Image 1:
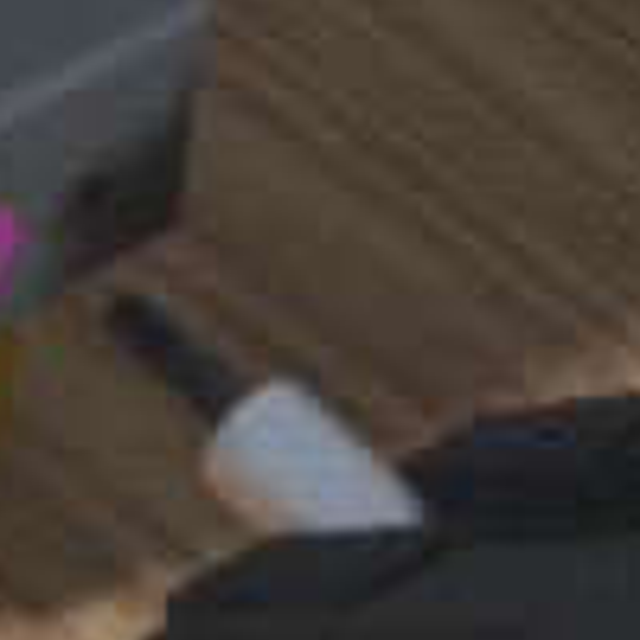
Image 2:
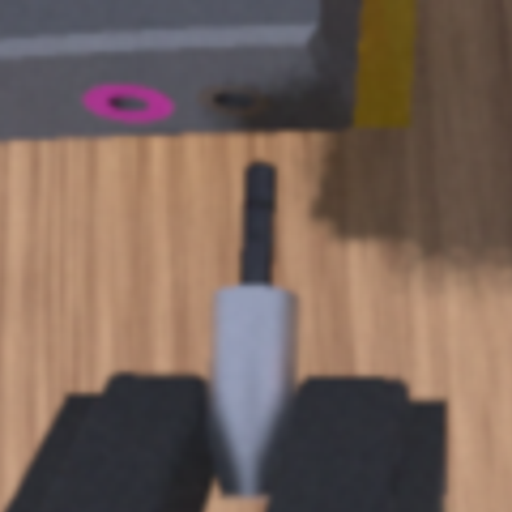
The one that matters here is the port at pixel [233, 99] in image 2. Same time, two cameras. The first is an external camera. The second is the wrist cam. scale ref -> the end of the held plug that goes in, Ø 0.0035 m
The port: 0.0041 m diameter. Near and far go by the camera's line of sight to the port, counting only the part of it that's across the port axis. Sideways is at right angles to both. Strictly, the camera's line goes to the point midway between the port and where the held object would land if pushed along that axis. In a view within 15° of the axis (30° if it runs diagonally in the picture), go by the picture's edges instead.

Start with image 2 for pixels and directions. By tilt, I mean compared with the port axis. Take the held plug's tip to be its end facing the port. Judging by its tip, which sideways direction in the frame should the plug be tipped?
Right
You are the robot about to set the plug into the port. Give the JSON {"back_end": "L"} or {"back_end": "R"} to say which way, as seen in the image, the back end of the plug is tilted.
{"back_end": "R"}
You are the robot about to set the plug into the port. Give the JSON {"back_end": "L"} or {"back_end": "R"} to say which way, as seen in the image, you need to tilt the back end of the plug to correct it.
{"back_end": "L"}
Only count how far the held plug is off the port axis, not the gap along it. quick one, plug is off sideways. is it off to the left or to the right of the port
to the right
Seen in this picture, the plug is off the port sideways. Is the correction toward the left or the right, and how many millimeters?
Toward the left, 3.3 mm
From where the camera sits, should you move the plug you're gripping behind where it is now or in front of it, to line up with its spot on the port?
In front
